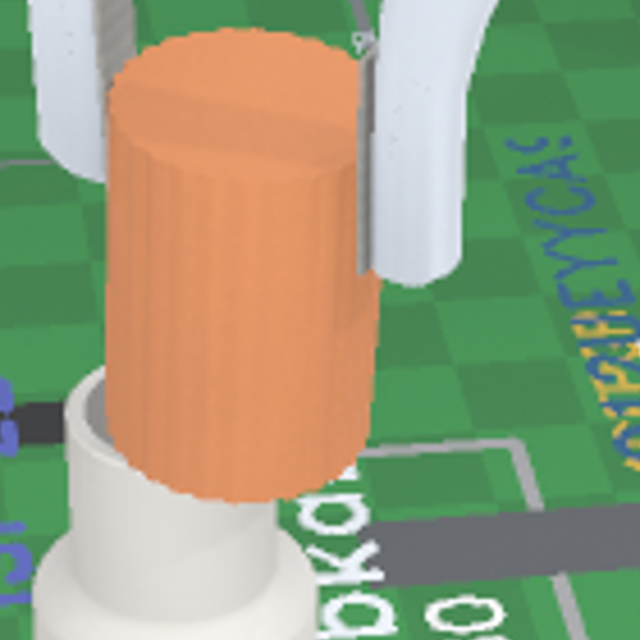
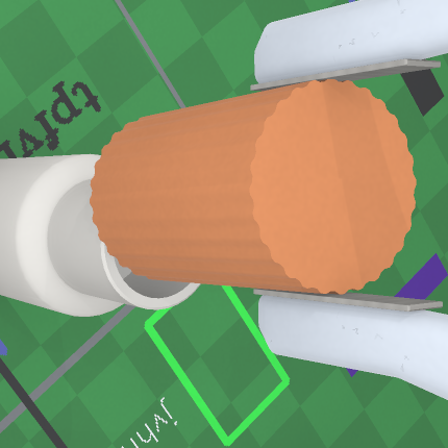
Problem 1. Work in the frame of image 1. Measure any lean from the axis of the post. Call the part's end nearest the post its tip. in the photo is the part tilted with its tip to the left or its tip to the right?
left
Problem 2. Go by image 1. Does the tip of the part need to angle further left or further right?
Further right
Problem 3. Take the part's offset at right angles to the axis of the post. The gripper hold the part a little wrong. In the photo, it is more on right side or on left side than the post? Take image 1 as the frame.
Right side
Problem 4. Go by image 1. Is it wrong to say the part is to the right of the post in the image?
No
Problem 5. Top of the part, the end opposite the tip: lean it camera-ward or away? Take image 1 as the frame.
Away
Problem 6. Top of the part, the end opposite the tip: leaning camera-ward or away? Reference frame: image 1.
Camera-ward
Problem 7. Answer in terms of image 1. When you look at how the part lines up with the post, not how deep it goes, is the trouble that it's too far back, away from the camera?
No
